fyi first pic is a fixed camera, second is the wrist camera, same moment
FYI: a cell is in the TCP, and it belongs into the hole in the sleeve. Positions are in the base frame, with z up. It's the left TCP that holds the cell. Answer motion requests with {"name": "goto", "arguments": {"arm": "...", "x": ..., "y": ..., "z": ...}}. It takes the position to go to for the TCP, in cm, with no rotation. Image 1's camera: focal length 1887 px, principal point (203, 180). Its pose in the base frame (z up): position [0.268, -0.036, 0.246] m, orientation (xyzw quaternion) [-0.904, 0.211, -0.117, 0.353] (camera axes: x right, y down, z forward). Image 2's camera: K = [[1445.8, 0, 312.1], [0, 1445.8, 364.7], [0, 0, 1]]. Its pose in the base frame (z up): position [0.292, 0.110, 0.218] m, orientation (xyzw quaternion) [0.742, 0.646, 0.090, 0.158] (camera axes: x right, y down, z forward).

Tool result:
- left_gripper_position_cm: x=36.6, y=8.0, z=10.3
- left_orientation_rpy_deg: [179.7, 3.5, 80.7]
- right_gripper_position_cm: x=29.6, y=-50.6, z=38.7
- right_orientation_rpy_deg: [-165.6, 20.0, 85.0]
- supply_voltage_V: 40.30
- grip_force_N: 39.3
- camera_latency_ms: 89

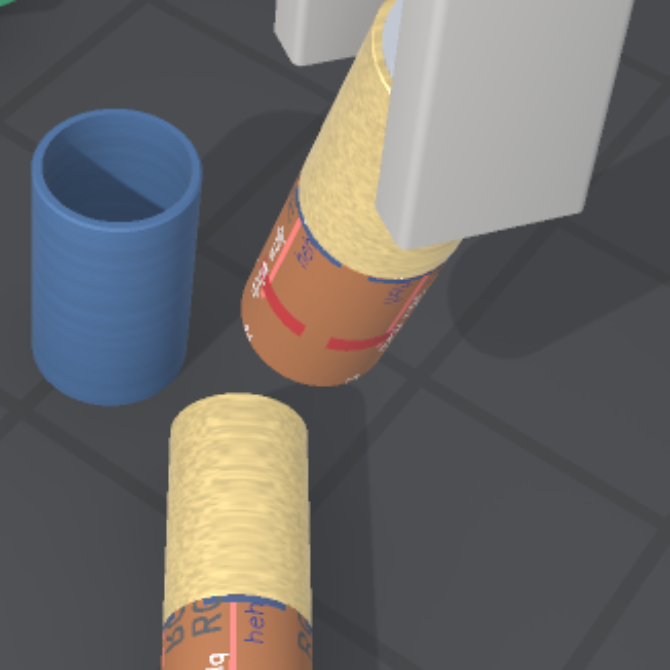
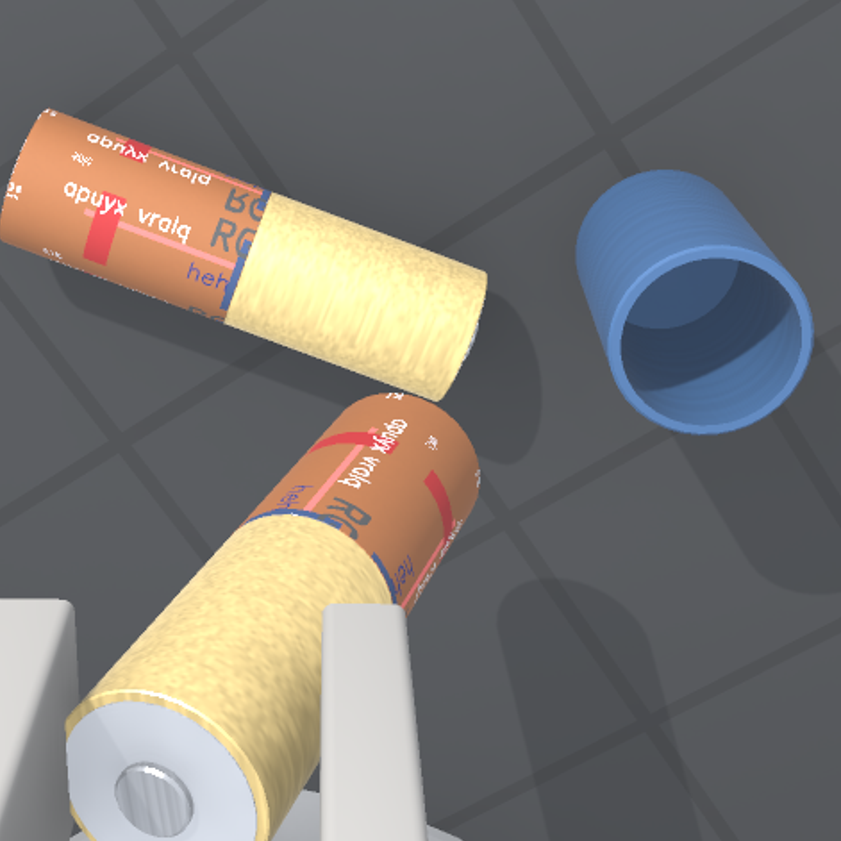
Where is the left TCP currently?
x=36.6, y=8.0, z=10.3
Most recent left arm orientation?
[179.7, 3.5, 80.7]
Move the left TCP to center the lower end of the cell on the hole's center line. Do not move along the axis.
{"name": "goto", "arguments": {"arm": "left", "x": 35.6, "y": 12.1, "z": 10.3}}
